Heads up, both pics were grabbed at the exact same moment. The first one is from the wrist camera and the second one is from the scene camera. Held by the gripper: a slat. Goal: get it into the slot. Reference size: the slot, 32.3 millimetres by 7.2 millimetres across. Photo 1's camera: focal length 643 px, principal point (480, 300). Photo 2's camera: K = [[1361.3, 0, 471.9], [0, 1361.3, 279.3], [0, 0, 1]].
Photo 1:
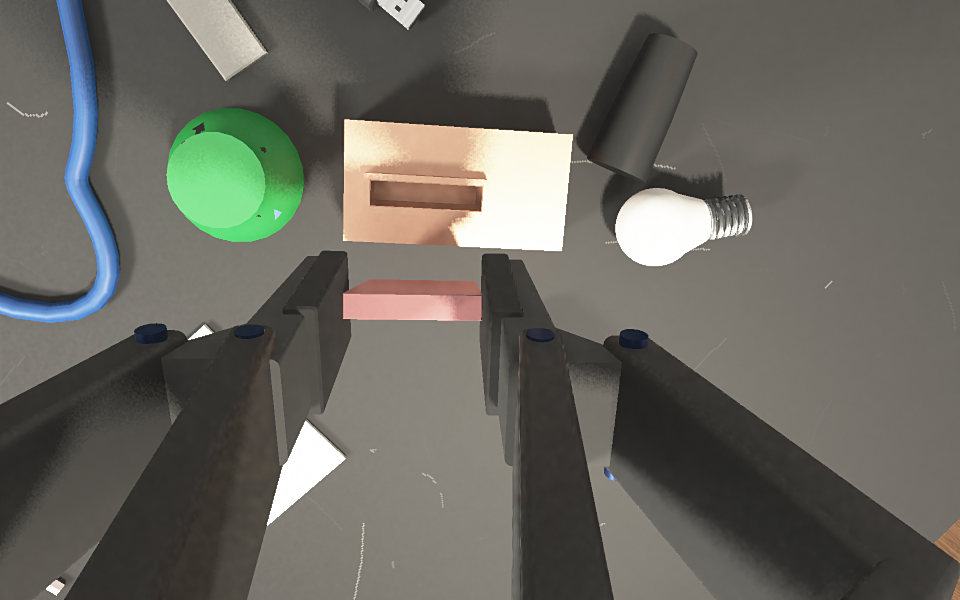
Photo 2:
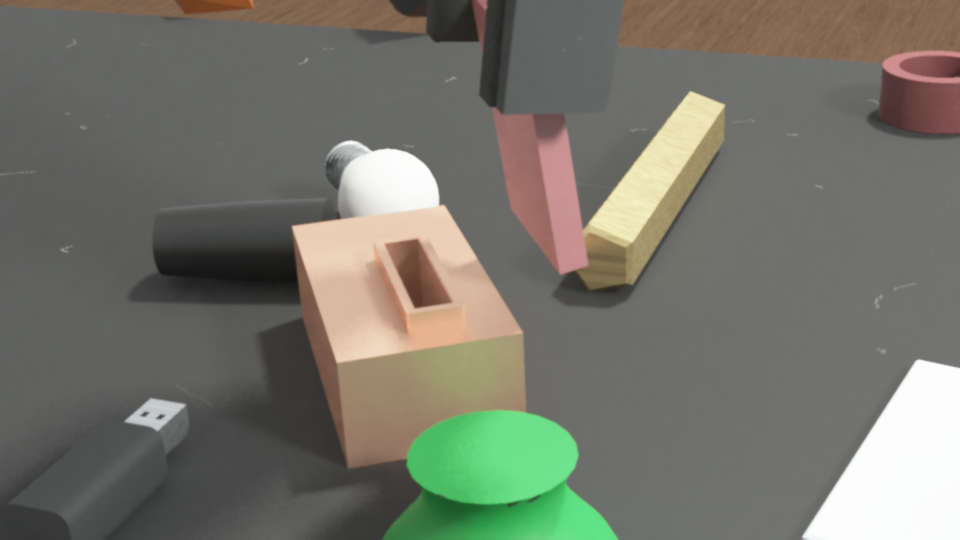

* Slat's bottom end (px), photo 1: (422, 289)
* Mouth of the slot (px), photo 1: (426, 196)
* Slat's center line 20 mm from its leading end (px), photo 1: (419, 296)
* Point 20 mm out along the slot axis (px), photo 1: (427, 202)
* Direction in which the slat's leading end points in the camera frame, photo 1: [-0.04, -0.10, 0.99]
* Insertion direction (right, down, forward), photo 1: [-0.10, -0.24, 0.97]
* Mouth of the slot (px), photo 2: (416, 270)
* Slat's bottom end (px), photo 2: (547, 236)
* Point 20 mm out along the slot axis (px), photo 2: (409, 176)
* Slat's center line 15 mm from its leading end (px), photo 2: (536, 170)
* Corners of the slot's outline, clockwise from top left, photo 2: (383, 242), (417, 237), (452, 302), (415, 308)
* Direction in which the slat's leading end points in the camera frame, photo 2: [0.18, 0.85, 0.50]
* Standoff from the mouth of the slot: 3.2 mm
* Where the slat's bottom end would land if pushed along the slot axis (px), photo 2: (548, 251)
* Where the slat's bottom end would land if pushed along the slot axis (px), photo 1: (422, 287)

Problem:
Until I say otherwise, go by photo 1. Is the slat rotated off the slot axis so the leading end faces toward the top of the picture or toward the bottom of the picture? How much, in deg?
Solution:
8.6 degrees down

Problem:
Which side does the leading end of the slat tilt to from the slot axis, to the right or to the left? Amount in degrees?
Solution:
3.0 degrees right

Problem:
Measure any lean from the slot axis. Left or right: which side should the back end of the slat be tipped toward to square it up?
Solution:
Right

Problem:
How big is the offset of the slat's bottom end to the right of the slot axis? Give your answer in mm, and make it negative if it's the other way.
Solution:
-1.8

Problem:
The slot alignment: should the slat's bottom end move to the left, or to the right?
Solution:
Right

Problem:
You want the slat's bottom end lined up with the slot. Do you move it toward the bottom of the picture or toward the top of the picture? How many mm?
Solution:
27.1 mm up

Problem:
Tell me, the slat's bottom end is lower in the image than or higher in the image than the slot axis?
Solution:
Lower

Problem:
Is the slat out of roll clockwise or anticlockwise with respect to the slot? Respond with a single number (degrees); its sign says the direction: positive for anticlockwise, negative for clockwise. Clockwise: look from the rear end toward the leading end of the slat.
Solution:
2.0

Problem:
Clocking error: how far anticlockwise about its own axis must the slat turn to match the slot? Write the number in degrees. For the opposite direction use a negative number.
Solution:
-2.0
